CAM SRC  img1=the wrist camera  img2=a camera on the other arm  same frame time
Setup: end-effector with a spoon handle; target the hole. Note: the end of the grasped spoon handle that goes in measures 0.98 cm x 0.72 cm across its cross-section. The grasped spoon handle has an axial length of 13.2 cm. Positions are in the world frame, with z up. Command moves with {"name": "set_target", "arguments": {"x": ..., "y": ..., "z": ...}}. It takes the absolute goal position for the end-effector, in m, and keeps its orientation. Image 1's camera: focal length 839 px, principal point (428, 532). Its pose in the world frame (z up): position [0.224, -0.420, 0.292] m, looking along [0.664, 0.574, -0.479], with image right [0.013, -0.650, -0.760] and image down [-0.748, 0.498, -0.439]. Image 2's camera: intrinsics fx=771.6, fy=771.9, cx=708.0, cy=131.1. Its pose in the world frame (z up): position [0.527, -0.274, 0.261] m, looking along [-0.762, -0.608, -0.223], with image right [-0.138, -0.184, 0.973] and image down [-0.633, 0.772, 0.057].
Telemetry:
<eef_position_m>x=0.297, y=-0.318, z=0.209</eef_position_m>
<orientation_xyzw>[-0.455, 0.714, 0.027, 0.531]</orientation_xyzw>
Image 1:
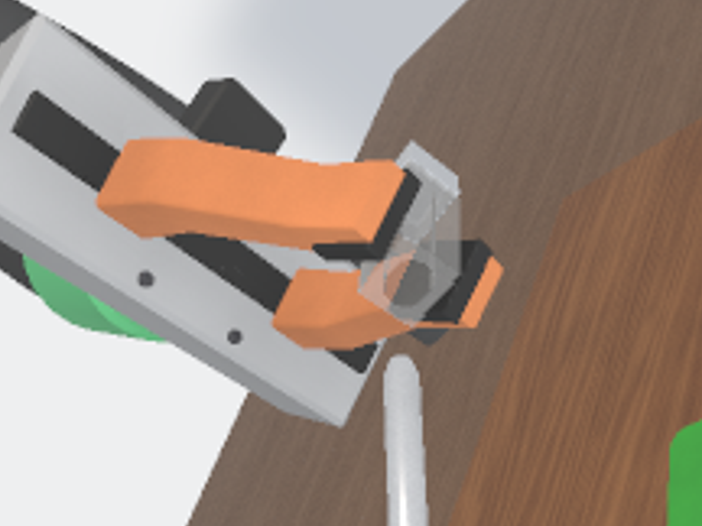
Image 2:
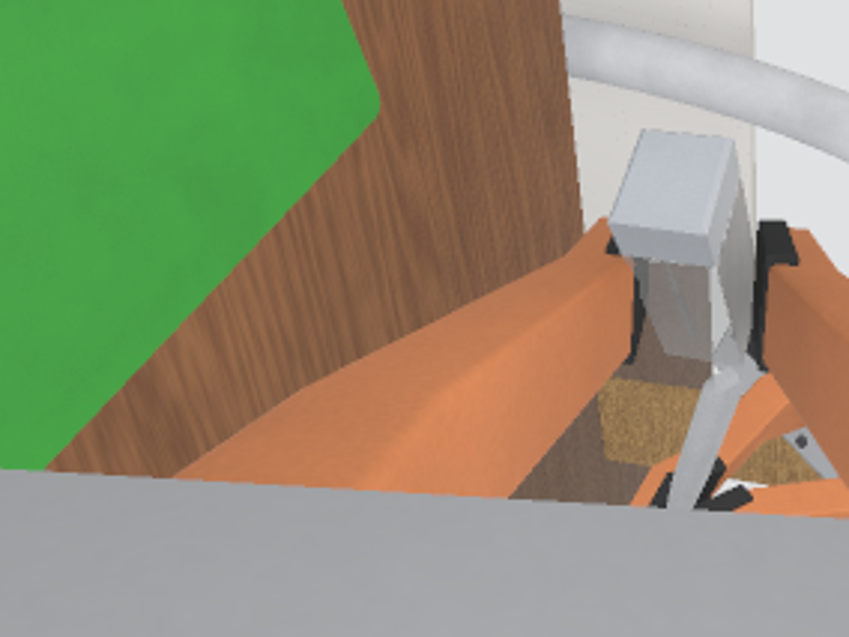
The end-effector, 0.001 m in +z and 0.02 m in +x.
{"name": "set_target", "arguments": {"x": 0.317, "y": -0.318, "z": 0.210}}
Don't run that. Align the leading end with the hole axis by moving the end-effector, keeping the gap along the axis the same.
{"name": "set_target", "arguments": {"x": 0.297, "y": -0.320, "z": 0.210}}
